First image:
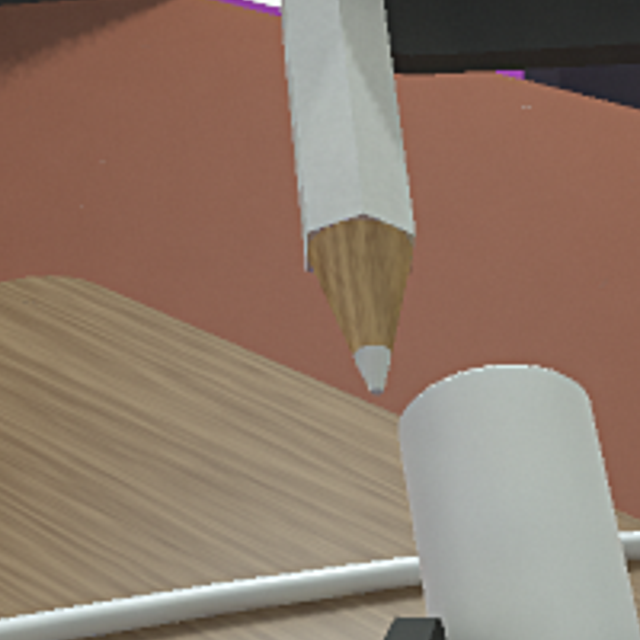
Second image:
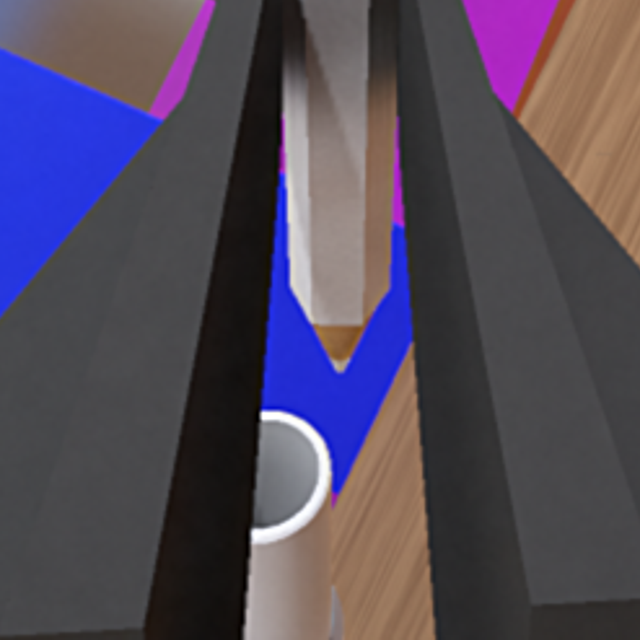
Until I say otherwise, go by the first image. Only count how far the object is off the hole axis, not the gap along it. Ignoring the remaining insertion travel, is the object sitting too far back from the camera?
Yes.
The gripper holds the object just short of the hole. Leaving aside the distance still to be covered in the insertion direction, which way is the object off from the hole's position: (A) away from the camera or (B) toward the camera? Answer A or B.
A
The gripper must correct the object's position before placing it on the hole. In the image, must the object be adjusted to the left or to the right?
To the right
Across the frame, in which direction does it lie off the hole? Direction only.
left
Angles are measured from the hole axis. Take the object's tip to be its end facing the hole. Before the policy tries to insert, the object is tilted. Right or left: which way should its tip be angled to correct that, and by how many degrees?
Right, 2 degrees
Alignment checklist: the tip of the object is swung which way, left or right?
left
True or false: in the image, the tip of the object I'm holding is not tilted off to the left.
False
